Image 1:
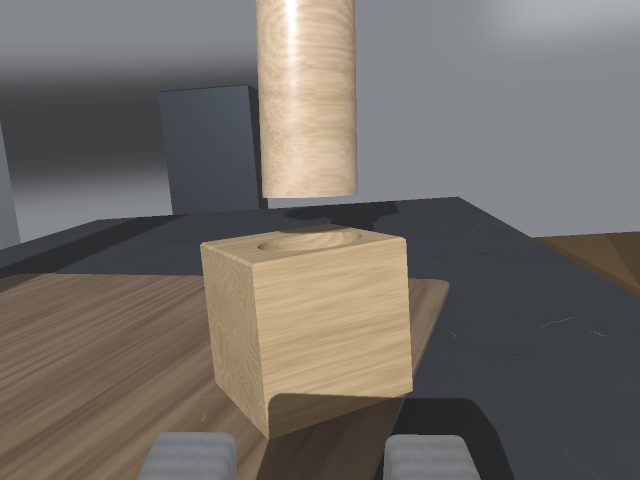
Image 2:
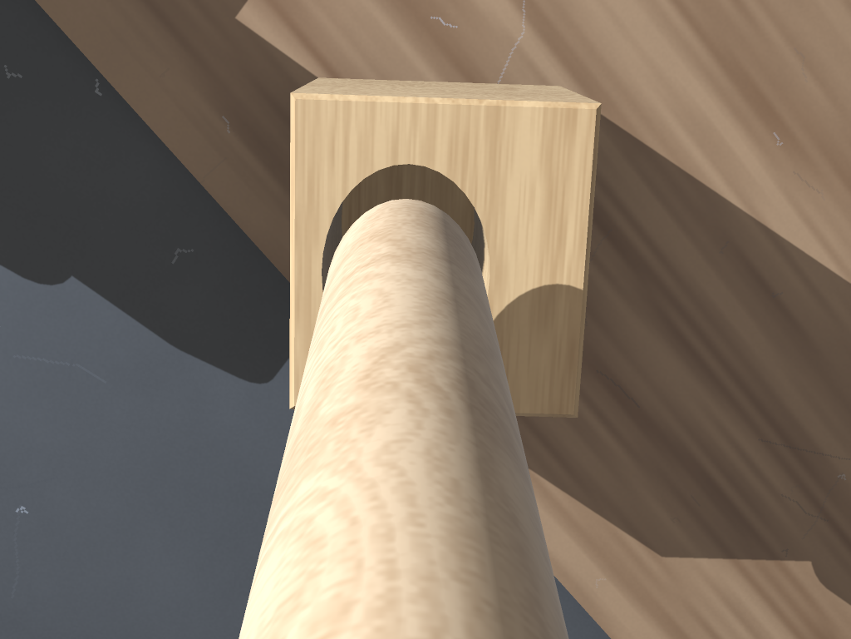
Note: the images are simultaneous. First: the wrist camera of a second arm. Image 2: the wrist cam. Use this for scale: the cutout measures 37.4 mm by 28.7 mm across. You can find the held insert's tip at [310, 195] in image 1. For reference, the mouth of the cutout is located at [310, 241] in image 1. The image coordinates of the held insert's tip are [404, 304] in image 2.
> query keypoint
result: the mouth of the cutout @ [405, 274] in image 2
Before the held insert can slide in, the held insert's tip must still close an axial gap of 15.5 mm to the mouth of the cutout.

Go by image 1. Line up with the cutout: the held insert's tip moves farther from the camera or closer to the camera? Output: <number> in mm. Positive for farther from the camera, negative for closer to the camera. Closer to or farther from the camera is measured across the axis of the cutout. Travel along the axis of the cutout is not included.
-0.7

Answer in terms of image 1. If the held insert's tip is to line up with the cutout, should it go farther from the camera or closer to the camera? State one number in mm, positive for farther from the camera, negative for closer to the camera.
-0.7

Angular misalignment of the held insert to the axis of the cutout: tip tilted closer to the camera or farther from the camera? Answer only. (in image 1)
Closer

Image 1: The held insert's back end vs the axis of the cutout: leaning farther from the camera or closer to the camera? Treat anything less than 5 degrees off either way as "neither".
neither

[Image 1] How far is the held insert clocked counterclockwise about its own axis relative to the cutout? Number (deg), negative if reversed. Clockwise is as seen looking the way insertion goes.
+1.0
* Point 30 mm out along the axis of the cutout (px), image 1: [304, 152]
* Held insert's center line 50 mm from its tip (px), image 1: [306, 40]
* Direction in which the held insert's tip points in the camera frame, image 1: [0.02, 0.99, 0.14]
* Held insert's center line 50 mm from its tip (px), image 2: [404, 439]
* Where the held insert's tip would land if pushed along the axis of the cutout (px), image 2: [405, 282]
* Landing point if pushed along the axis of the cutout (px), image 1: [314, 240]

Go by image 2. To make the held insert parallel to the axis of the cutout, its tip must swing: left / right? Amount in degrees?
Right, 0.5 degrees
